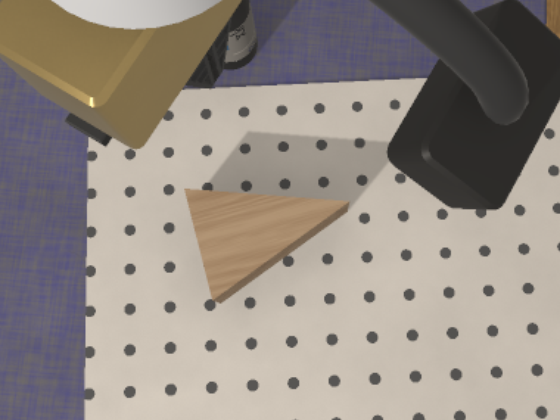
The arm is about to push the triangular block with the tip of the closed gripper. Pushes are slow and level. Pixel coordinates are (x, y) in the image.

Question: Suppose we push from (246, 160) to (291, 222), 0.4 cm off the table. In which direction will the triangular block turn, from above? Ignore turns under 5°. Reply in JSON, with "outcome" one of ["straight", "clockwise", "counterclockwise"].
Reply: {"outcome": "clockwise"}
